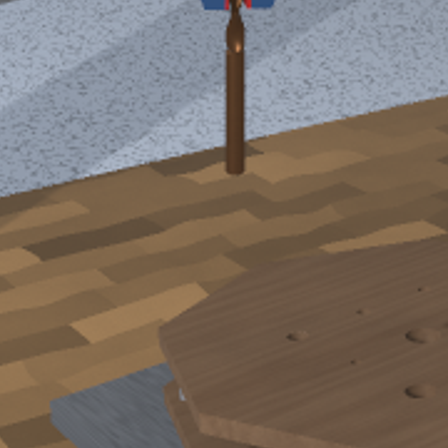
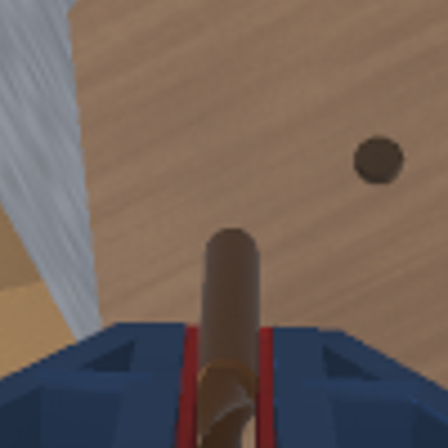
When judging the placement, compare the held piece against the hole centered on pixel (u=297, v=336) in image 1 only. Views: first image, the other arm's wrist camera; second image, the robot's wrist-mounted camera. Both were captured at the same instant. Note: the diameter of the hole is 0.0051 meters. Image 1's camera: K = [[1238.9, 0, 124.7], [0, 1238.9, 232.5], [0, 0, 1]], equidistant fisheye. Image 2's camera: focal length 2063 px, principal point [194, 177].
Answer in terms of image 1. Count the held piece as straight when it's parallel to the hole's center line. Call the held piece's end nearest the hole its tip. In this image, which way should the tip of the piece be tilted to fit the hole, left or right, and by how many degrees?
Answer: Right, 4.3 degrees

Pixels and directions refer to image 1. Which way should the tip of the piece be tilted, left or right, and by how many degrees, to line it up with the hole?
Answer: Right, 4.3 degrees

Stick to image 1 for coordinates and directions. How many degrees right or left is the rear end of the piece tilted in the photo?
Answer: 4.3° right.

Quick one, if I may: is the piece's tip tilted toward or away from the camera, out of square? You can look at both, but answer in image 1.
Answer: Away

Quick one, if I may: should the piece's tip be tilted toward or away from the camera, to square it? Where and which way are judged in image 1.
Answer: Toward

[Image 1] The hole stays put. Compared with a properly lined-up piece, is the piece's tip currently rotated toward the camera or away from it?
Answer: The tip is rotated 5.4° away from the camera.

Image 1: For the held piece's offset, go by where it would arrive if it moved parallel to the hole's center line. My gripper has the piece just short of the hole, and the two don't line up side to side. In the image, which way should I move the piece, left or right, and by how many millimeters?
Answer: Right, 12 mm

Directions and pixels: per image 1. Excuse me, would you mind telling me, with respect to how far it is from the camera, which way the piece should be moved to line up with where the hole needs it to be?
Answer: Farther from the camera

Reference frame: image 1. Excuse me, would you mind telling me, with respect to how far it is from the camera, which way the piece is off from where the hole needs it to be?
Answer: Too near the camera

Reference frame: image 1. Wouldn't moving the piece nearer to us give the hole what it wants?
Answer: No
